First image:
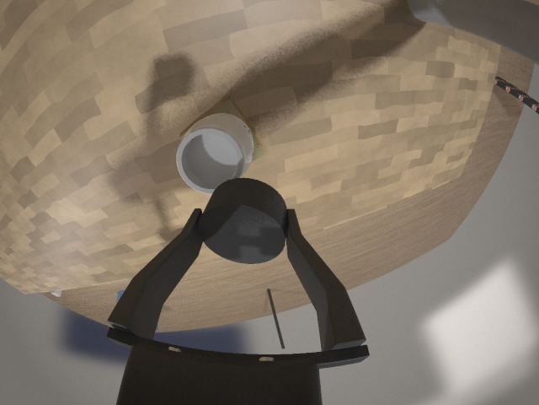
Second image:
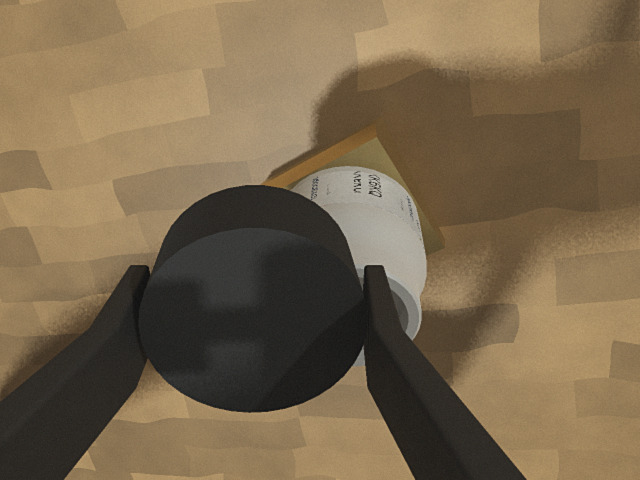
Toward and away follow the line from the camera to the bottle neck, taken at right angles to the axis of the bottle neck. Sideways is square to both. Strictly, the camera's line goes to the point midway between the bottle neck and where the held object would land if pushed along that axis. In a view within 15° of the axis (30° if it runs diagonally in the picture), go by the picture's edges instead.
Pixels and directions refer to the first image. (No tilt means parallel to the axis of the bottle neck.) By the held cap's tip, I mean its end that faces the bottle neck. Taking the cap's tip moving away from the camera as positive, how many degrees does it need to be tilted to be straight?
12°

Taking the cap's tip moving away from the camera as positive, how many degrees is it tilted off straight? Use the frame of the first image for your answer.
-12°

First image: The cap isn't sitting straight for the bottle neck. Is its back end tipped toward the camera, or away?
Away

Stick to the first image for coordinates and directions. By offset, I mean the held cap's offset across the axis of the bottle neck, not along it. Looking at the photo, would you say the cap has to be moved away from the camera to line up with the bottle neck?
No

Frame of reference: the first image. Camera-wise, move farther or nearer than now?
Nearer

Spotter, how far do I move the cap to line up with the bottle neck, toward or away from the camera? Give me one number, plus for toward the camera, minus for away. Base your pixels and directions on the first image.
+22 mm

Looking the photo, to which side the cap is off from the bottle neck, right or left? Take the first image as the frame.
Right

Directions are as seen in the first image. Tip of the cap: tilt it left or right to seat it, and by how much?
Left by 4°

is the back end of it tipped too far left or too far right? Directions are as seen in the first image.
left
